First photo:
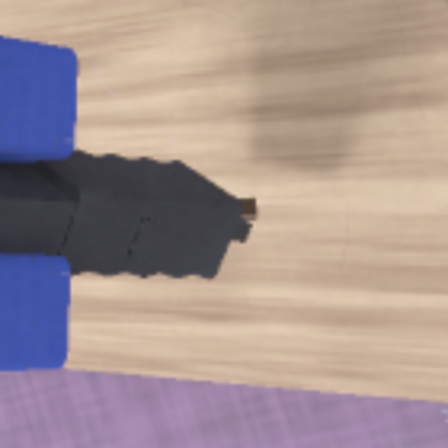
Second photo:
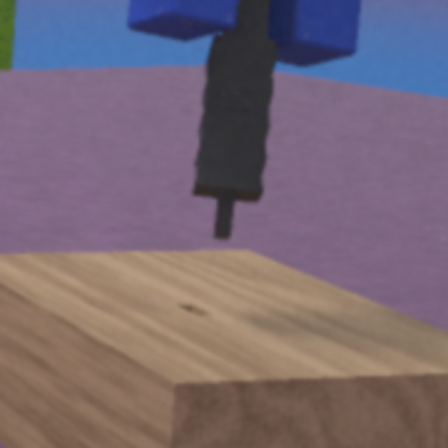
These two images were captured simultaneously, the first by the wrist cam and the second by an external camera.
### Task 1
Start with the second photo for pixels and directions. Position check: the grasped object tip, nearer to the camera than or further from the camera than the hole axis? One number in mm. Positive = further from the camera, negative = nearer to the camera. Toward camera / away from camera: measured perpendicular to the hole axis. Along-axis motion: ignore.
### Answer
-5
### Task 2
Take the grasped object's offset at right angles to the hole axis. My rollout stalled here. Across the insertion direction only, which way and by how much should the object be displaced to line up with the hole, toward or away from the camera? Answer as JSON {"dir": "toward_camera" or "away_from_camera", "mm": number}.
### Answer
{"dir": "away_from_camera", "mm": 5}
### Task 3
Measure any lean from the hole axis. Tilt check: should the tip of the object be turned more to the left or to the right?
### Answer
right
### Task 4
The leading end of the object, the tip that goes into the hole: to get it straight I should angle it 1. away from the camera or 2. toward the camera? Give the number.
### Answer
1
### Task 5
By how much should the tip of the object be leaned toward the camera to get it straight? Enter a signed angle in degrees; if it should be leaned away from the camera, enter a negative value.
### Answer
-17.3°
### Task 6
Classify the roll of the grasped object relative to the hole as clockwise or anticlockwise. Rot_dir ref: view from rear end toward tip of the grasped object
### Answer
clockwise
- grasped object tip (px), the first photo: (231, 221)
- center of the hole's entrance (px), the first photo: (231, 209)
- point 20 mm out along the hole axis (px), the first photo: (142, 231)
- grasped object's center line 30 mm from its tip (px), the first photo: (12, 206)
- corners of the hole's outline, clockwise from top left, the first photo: (206, 198), (256, 197), (257, 220), (208, 220)
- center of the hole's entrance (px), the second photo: (194, 309)
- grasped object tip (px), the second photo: (222, 237)
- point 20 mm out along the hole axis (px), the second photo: (204, 169)
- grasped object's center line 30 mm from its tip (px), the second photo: (244, 24)
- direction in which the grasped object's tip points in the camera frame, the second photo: [-0.14, 0.98, -0.17]
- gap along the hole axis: 12 mm
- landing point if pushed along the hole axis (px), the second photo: (215, 320)
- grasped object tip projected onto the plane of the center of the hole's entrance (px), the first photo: (279, 208)
